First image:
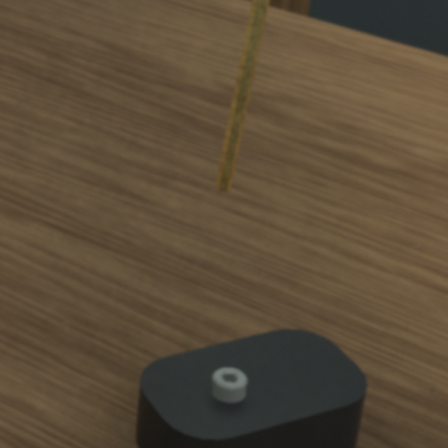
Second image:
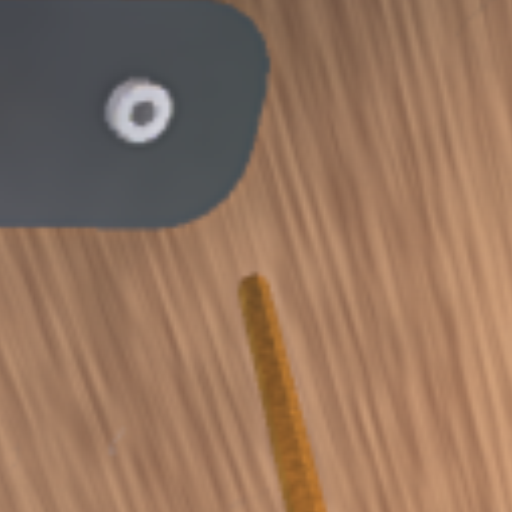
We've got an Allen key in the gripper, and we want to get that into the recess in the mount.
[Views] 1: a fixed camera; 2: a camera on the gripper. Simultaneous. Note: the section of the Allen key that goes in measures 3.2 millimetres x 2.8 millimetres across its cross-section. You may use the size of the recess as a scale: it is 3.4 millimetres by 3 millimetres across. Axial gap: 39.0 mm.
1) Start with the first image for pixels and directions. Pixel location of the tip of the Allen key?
x=222, y=189
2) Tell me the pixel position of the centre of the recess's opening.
x=230, y=376
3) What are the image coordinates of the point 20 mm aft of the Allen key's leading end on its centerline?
x=242, y=90
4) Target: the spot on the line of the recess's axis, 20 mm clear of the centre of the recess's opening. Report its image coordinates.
x=239, y=295
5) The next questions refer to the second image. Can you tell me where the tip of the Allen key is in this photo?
x=252, y=285
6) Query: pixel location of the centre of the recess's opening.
x=144, y=114
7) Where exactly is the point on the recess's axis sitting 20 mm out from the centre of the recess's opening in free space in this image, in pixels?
x=202, y=151
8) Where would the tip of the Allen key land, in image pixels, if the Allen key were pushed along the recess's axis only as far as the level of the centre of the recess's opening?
x=133, y=191
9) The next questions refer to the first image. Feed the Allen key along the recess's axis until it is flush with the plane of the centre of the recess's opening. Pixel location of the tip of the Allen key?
x=204, y=351
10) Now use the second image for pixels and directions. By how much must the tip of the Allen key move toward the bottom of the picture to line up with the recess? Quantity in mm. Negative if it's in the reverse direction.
-9.6
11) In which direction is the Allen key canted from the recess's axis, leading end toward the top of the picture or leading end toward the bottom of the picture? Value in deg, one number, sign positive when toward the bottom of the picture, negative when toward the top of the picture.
-10
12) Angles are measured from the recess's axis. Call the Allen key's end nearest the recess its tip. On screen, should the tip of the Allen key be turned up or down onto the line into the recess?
down
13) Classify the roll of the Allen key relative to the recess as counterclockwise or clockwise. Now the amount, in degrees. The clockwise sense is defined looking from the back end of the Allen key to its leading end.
Unclear from this view: somewhere between 18° clockwise and 12° counterclockwise. I'd look again from closer, or from another side.
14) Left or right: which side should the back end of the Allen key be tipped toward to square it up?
Right
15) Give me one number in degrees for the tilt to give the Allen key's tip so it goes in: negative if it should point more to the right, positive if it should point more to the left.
+13°
